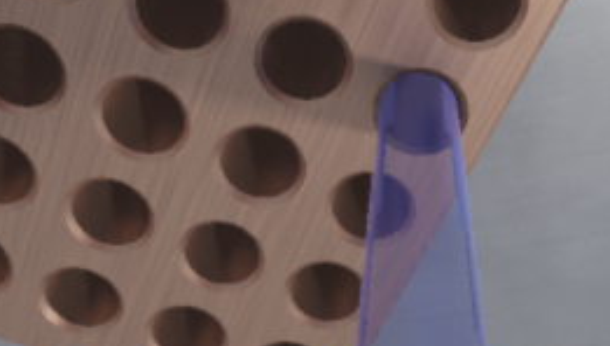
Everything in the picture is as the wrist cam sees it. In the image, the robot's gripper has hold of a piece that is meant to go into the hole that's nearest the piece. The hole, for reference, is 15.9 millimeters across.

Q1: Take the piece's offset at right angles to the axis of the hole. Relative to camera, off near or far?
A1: Near
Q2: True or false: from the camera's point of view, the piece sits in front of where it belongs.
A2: True
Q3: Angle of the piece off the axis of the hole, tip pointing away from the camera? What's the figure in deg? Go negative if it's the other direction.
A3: 6
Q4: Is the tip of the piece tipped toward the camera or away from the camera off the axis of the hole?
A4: away
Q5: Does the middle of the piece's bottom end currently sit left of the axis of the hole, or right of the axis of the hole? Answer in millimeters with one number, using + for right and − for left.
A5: -0.4
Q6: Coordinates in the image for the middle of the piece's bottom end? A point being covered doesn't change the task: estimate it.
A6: [418, 108]
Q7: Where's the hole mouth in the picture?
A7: [420, 113]
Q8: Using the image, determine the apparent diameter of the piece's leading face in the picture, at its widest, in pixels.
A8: 70 px
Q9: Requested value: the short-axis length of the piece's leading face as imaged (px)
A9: 66 px
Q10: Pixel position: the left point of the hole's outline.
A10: [378, 113]
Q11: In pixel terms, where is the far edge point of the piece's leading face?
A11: [418, 141]
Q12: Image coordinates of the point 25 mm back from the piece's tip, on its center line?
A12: [418, 159]
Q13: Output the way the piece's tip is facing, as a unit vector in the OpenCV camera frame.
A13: [0.00, -0.45, 0.89]
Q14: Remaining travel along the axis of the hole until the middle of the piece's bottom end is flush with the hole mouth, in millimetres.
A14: 0.8 mm
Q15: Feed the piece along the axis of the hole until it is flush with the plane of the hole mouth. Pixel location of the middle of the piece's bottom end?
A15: [418, 106]
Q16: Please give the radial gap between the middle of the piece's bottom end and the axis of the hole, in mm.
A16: 1.4 mm
